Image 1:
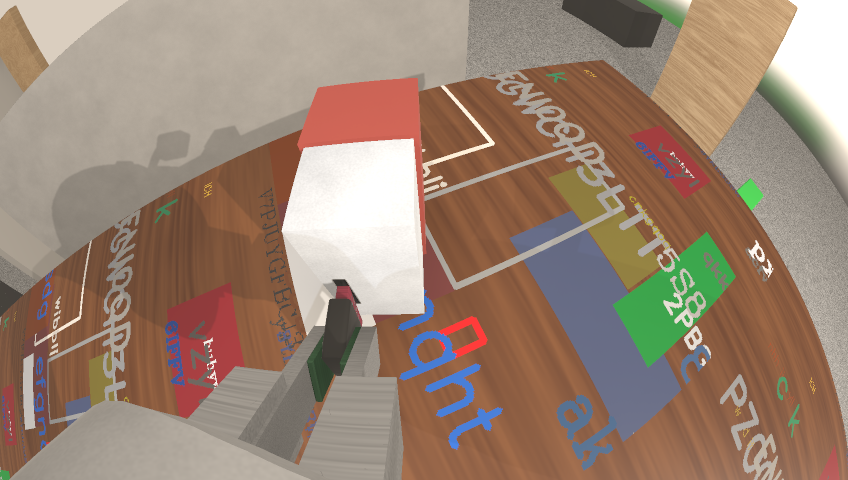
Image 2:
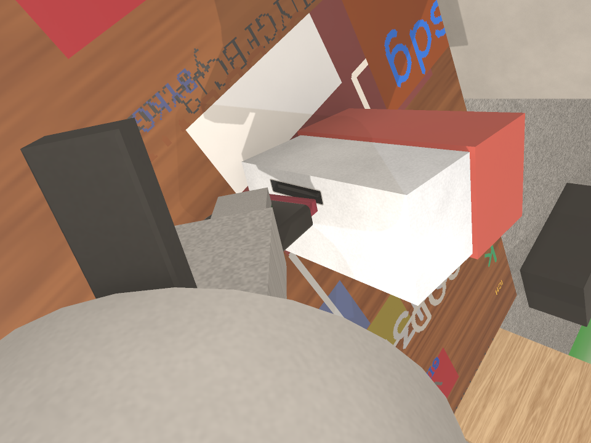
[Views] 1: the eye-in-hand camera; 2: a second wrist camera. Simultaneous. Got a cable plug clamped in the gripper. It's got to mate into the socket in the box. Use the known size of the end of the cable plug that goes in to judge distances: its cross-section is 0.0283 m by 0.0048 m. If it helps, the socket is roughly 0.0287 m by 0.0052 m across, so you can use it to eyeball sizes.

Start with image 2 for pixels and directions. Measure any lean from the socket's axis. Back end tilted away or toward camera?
toward
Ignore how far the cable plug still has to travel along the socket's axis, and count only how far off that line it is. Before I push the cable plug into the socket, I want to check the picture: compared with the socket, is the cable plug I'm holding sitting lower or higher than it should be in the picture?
lower
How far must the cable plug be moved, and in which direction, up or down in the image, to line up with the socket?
1.5 mm up
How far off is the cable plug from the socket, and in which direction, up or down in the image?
1.5 mm down
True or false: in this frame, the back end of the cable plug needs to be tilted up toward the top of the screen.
True
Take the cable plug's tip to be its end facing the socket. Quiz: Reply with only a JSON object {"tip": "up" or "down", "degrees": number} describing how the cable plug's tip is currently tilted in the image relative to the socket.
{"tip": "up", "degrees": 6.2}
